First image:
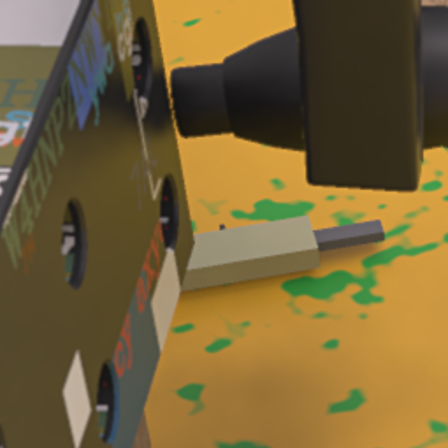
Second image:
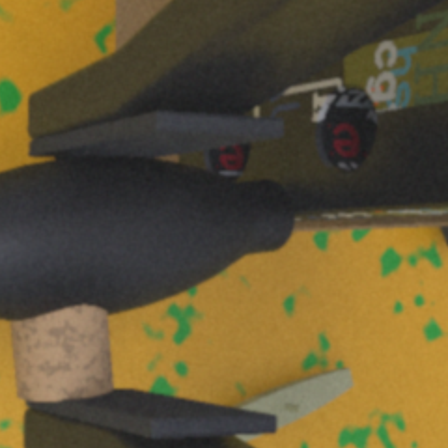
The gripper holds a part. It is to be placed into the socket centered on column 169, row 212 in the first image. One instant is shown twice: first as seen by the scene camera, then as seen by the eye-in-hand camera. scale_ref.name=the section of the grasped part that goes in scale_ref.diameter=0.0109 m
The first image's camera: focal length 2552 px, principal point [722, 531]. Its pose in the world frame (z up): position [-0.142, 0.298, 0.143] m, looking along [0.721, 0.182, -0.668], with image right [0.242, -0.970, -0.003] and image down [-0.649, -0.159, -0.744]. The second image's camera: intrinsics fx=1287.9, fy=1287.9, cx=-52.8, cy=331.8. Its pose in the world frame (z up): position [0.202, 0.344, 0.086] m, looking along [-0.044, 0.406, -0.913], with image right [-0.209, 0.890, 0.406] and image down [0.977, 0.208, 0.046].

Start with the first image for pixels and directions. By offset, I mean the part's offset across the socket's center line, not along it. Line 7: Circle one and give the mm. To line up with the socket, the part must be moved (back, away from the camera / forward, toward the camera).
Forward, toward the camera, 3 mm
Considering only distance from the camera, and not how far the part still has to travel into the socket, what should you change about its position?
Move it closer to the camera
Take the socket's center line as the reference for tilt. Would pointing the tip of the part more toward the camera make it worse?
Yes
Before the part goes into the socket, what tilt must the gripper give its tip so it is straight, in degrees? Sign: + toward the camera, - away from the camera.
-4°
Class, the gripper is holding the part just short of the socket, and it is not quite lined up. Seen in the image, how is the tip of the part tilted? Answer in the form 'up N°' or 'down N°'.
down 7°
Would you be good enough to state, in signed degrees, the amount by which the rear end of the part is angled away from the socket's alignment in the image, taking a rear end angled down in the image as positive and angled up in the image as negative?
-7°
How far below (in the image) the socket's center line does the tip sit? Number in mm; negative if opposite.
-17
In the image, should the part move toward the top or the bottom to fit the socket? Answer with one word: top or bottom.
bottom
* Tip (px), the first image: [177, 103]
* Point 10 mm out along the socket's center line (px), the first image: [234, 213]
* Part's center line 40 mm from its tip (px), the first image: [434, 76]
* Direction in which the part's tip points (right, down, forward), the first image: [-0.99, 0.11, -0.03]
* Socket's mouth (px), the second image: [226, 145]
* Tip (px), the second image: [270, 215]
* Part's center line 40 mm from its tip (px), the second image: [44, 242]
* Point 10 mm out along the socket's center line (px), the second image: [173, 142]
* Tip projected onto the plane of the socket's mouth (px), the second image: [275, 215]
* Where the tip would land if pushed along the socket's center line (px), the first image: [171, 103]
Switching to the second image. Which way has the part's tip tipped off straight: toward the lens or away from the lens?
Away from the lens, by 4°.
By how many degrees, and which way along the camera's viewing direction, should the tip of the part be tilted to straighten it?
4° toward the camera
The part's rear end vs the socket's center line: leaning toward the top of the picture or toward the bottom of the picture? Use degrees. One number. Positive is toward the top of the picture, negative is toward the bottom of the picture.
-7
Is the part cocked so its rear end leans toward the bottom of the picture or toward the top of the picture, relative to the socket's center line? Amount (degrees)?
Down, 7 deg
